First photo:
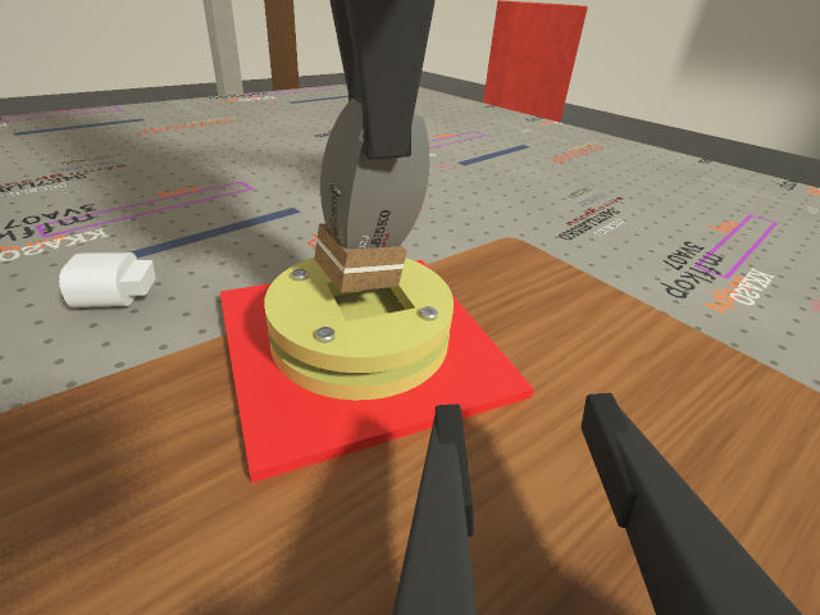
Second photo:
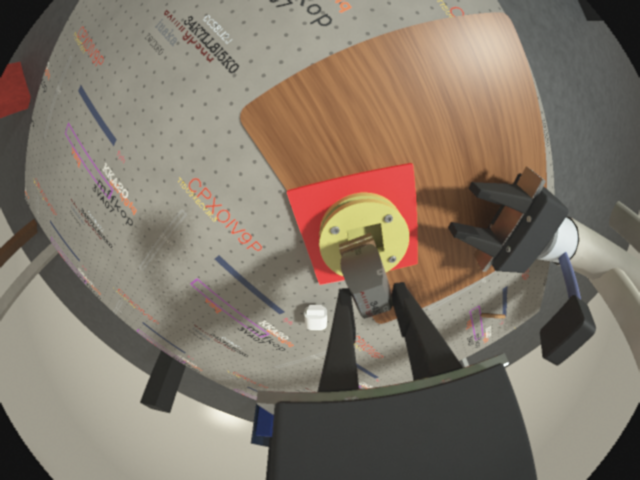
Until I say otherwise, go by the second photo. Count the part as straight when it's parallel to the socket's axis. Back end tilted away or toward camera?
toward

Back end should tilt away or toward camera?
away

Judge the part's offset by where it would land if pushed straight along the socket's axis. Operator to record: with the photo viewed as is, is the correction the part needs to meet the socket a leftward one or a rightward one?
Rightward

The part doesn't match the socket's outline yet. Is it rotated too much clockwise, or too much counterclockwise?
It's rotated too much counterclockwise.

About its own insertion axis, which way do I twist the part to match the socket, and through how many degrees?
Clockwise, through 8.6 degrees.

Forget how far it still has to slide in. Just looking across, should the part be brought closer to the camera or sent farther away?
closer

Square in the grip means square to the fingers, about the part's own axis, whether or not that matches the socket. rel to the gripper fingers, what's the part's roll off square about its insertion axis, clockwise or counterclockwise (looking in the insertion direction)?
counterclockwise

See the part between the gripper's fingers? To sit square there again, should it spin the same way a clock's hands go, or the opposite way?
It should spin the same way as a clock's hands, by 17.6°.

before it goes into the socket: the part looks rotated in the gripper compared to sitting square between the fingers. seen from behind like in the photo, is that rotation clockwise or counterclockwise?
counterclockwise
